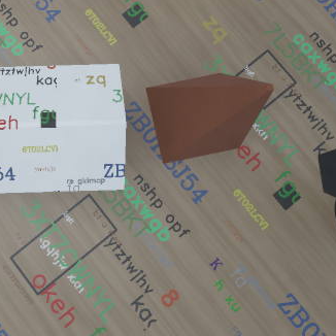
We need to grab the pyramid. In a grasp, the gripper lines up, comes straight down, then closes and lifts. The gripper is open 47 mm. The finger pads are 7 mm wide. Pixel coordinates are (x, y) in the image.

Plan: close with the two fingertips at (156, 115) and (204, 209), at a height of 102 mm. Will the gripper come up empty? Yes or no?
Yes
